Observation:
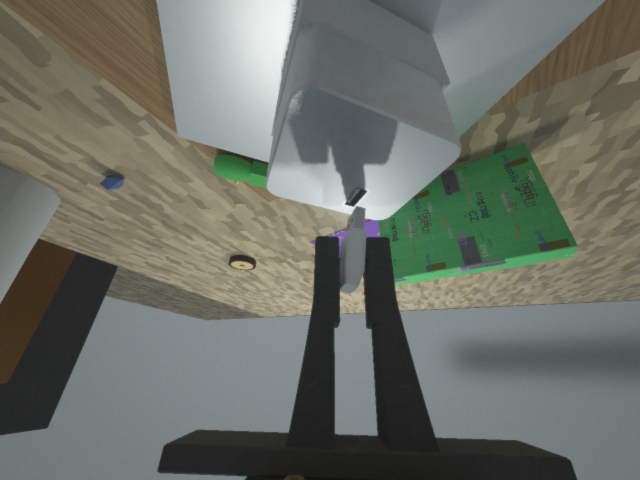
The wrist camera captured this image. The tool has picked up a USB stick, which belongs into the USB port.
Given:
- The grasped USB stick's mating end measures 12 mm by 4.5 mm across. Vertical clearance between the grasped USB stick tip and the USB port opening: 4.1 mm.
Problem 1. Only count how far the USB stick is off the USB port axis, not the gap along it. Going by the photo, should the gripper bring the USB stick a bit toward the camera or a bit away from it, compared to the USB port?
A bit toward the camera, 7 mm.

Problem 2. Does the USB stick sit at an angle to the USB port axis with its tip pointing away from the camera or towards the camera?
Away

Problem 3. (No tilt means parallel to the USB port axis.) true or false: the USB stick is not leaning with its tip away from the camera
false

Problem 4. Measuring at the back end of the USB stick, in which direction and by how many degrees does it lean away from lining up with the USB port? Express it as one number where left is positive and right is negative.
+7°

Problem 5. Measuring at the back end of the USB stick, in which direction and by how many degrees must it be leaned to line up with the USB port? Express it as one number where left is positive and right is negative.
-7°

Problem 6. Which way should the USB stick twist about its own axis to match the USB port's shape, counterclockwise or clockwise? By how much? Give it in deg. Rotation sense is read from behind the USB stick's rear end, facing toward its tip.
Clockwise, 9°

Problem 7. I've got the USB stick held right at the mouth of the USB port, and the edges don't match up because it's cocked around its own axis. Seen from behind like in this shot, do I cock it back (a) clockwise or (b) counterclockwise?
a

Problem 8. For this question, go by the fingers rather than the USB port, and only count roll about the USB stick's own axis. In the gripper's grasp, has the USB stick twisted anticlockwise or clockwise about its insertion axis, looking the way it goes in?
Clockwise
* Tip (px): (356, 214)
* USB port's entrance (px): (355, 198)
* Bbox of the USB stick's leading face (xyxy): [347, 205, 366, 222]
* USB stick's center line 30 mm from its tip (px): (349, 276)
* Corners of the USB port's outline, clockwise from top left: (357, 187), (368, 190), (353, 207), (343, 204)
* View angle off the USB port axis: 53°
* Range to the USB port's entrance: 10.9 cm
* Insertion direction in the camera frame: [0.03, -0.88, 0.47]
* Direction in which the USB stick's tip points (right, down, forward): [0.16, -0.85, 0.51]
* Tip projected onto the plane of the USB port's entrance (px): (356, 206)
